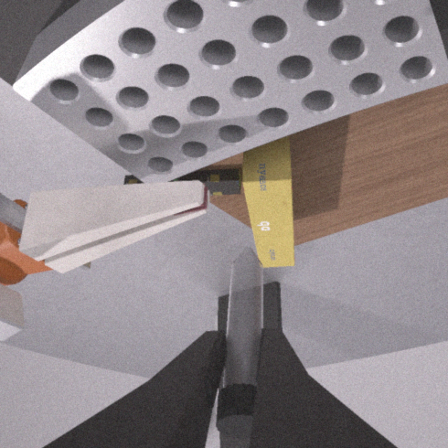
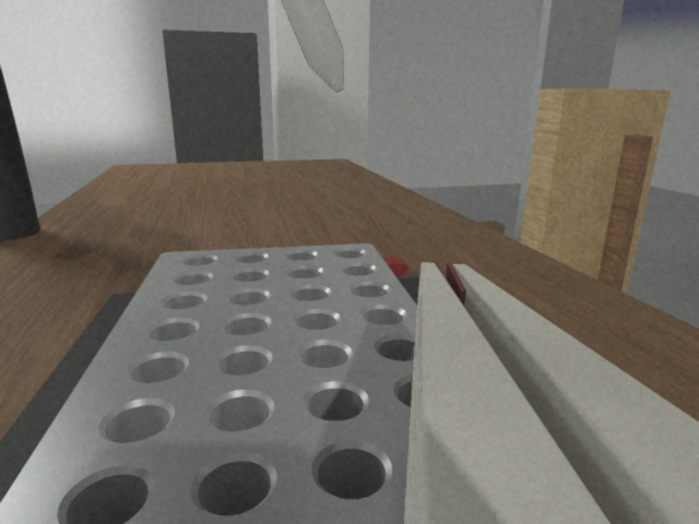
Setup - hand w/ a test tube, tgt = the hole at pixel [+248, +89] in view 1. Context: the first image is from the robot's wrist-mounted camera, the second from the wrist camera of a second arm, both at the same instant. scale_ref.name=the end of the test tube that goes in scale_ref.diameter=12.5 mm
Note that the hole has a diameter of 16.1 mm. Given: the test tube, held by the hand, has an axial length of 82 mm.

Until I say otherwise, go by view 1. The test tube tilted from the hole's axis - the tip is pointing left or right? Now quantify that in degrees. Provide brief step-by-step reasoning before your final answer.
Tip at (248, 249)
50 mm back along its center line: (244, 344)
If it were straight, that would be at (250, 369)
The difference has a component of 5.4 px left
At about 2.79 px/mm, that's 5.4 / 2.79 = 1.9 mm
Its rear end leans asin(1.9 / 50) = 2° that way, so its tip points right
Answer: right, 2°
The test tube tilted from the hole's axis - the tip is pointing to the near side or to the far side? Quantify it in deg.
far side, 25°
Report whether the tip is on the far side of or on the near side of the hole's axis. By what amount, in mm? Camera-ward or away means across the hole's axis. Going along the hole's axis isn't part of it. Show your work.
View 1: tip at (248, 249), hole at (248, 89)
View 2: tip at (339, 90), hole at (316, 318)
Let g be the gap along the axis, d the offset away from view 1's camera, and s the offset to the right in view 1
s ≈ 0.6 mm
In view 1 it looks 65.4 mm out along the axis: 0.7 g + 0.71 d = 65.4
In view 2 it looks 73.6 mm out along the axis: 0.9 g - 0.19 d + 0.39 s = 73.6
Solving: g = 83.6 mm, d = 9.7 mm
Answer: far side, 9.7 mm
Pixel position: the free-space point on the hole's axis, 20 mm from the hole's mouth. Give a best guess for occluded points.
(247, 118)
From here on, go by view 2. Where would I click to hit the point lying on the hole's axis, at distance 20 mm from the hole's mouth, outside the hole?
(315, 270)
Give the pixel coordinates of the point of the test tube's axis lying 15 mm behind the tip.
(321, 45)
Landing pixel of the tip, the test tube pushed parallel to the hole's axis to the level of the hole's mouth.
(339, 322)
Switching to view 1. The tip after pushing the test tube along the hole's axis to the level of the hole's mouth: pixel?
(249, 102)
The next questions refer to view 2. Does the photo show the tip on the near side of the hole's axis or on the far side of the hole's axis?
near side
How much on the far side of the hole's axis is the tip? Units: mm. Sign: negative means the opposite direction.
-3.5
